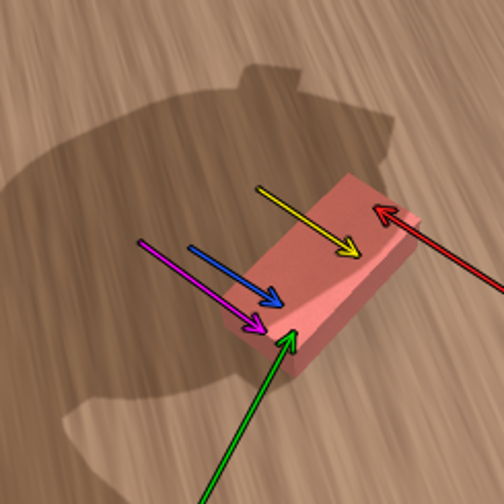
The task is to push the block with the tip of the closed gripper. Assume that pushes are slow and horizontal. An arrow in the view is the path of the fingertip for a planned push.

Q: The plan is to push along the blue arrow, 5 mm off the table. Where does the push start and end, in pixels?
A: From (190, 247) to (280, 305)

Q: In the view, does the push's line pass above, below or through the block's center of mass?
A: Below it

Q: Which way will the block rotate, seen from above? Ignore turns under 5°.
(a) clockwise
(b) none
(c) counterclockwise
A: c
